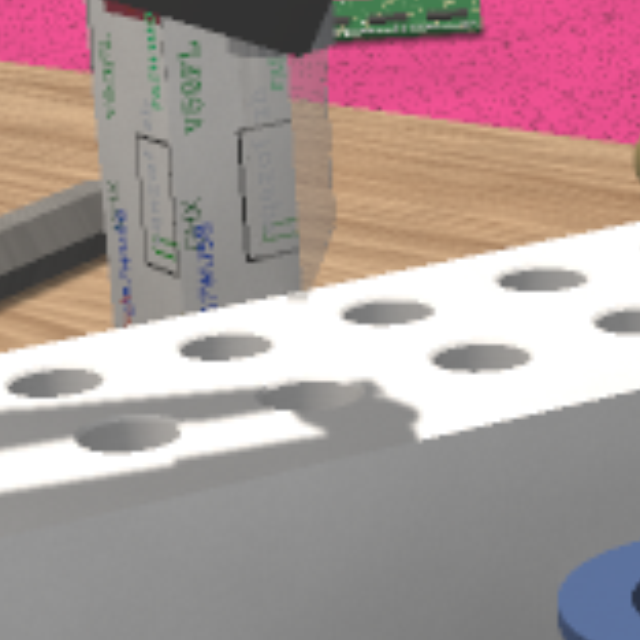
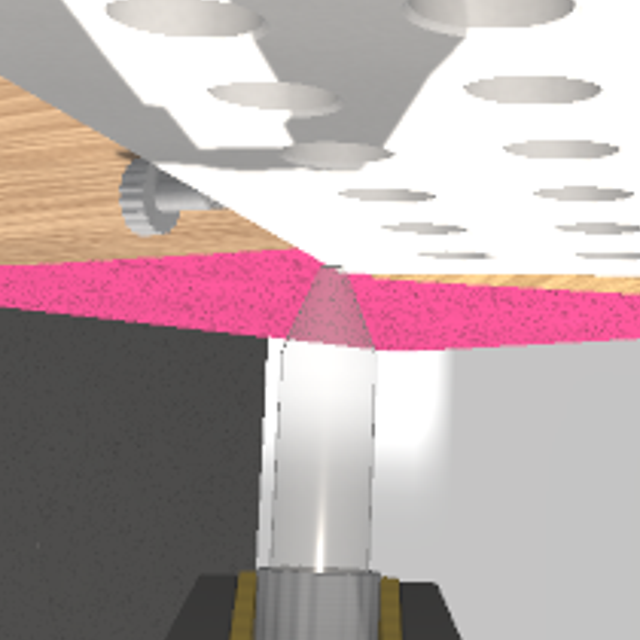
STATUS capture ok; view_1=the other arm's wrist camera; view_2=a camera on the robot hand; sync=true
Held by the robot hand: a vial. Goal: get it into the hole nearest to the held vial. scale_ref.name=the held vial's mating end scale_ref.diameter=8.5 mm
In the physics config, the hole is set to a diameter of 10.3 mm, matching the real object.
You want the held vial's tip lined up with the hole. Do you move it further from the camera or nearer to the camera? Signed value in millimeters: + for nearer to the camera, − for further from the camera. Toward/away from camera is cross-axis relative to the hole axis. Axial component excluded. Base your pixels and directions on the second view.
-0.7
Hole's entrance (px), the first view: (309, 393)
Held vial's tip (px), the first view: (297, 298)
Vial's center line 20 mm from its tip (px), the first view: (285, 105)
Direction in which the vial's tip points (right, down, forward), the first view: [0.09, 0.94, 0.32]
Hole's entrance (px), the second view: (337, 156)
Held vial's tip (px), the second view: (332, 266)
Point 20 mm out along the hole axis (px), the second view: (328, 378)
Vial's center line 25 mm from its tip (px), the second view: (319, 559)
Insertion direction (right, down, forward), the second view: [0.04, -0.97, 0.23]
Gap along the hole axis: 10.2 mm
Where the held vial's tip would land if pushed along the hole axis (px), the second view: (337, 154)
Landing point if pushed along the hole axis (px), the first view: (303, 393)
